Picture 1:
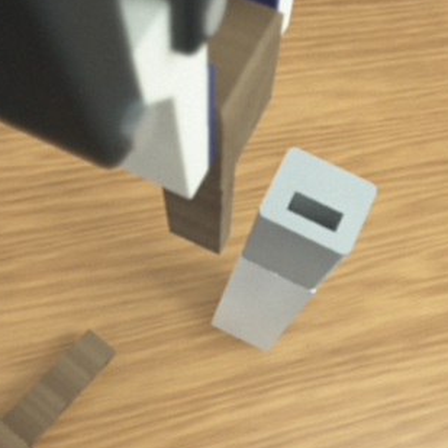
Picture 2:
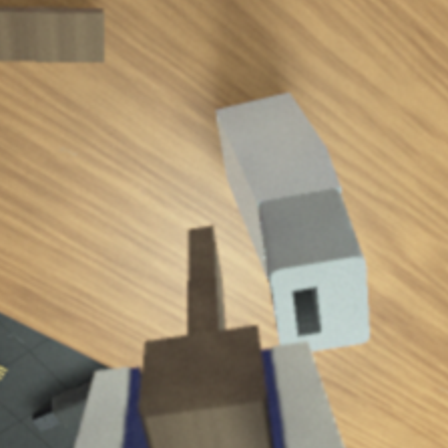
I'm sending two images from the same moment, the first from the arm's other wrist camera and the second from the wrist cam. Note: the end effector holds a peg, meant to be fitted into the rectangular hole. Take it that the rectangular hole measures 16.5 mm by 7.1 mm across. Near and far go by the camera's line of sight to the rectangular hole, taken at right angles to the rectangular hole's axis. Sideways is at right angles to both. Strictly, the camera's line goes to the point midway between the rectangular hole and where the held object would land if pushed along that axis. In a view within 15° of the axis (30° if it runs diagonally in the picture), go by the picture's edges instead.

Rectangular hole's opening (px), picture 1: [315, 211]
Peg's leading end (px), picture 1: [199, 233]
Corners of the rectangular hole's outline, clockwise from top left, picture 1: [295, 190], [344, 213], [335, 233], [286, 209]
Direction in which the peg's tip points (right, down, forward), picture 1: [0.02, 0.29, 0.96]
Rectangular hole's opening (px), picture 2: [307, 312]
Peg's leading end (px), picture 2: [205, 255]
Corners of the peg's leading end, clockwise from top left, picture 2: [187, 229], [213, 224], [222, 280], [198, 283]
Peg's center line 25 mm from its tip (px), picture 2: [207, 303]
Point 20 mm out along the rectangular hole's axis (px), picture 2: [317, 356]
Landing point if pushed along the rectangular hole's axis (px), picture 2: [204, 244]
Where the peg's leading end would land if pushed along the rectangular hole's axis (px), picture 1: [198, 240]
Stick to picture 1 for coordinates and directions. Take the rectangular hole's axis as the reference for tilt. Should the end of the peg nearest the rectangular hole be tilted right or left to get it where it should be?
left
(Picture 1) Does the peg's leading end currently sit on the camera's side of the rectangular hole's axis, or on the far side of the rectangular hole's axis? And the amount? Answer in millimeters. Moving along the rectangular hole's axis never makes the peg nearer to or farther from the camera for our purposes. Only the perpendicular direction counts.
23.3 mm to the camera's side
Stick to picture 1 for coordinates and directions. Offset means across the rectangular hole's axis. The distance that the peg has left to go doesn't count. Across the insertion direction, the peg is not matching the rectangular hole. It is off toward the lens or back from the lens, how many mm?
Toward the lens, 23.3 mm.
